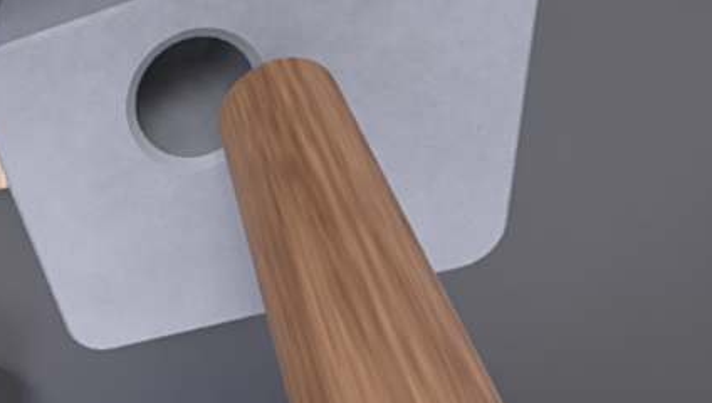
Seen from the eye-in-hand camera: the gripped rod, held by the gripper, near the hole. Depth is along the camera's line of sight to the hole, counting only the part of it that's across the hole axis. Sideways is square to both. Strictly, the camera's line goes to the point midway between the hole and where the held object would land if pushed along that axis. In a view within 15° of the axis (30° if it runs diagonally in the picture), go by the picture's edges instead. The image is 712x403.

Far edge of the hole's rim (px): [224, 151]
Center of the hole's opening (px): [196, 104]

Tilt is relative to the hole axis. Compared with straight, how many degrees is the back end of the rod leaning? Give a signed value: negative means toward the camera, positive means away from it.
+8°

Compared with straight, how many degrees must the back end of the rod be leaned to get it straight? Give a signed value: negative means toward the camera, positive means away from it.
-8°
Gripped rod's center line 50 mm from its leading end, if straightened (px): [362, 239]
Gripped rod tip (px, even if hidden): [275, 109]
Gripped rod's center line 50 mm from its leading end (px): [342, 286]

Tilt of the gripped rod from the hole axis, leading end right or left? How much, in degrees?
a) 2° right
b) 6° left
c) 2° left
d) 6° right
d

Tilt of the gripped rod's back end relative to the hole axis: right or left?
Left
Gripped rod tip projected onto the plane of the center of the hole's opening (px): [271, 102]
